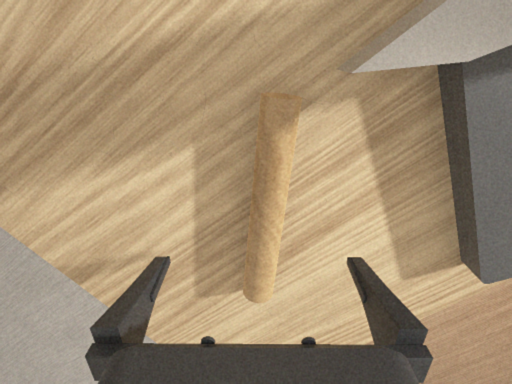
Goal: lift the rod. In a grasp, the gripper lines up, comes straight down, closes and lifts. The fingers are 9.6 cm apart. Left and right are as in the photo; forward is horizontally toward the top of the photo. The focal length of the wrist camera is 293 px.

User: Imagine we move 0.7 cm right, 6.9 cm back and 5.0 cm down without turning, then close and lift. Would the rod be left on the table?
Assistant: No

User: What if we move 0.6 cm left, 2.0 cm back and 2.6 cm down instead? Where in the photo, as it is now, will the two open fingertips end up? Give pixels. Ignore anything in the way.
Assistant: (175, 257) and (322, 258)

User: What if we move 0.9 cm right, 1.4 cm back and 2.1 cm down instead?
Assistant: (196, 254) and (348, 255)
